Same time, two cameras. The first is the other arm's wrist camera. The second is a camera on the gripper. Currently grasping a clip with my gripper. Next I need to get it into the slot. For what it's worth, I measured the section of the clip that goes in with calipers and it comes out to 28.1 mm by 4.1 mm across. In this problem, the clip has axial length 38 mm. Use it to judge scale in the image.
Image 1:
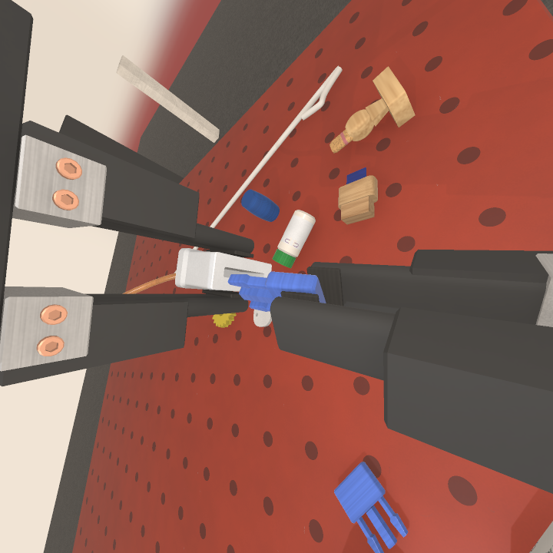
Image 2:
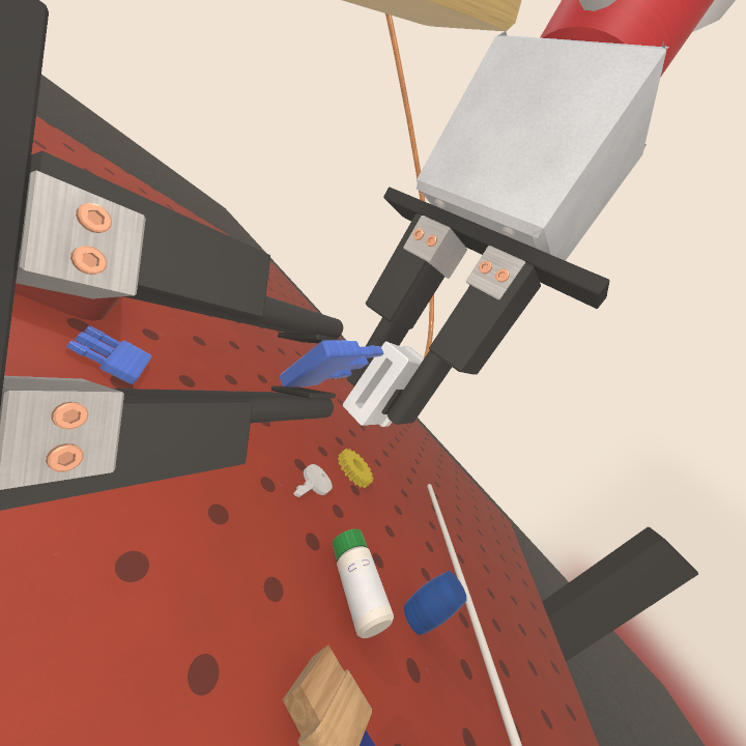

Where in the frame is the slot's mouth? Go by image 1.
(246,275)
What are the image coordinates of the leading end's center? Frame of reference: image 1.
(242,292)
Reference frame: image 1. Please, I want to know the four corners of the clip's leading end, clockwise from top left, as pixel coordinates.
(231,273), (254,301), (251,308), (227,281)
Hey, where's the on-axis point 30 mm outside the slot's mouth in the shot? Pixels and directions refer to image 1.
(298,280)
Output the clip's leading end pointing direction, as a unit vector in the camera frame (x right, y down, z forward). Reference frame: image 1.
[-0.91, -0.09, 0.42]
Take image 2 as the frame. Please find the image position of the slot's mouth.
(373,383)
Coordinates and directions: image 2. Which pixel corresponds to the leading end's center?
(363,362)
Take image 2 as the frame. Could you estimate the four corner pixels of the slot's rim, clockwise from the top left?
(386,357), (393,362), (360,409), (354,403)
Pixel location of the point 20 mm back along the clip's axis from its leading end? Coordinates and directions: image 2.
(333,364)
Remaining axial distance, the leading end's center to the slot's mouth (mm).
4.7 mm
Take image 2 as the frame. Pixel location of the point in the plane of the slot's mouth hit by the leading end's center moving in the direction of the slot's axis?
(369,363)
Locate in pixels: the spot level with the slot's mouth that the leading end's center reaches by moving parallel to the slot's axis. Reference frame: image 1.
(234,291)
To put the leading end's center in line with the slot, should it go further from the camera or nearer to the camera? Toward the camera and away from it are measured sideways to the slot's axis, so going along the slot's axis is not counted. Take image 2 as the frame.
Nearer
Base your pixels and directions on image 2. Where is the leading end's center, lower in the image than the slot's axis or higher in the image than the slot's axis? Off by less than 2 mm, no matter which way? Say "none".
Higher
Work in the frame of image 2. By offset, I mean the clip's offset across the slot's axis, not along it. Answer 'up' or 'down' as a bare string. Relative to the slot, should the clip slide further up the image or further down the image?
down
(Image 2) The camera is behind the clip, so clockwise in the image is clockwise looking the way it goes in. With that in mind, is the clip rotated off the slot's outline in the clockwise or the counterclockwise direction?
It's rotated off in the clockwise direction.
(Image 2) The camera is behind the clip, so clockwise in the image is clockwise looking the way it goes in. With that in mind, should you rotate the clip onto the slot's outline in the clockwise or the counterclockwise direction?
Rotate it in the counterclockwise direction.
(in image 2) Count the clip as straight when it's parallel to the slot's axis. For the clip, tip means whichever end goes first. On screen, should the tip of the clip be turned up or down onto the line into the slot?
down
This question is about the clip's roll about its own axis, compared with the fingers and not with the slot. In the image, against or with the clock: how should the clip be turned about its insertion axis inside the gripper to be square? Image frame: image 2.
with the clock
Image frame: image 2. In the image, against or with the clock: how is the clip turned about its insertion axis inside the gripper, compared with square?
against the clock
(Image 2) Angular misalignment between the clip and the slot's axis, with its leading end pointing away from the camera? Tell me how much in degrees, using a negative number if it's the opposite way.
-5
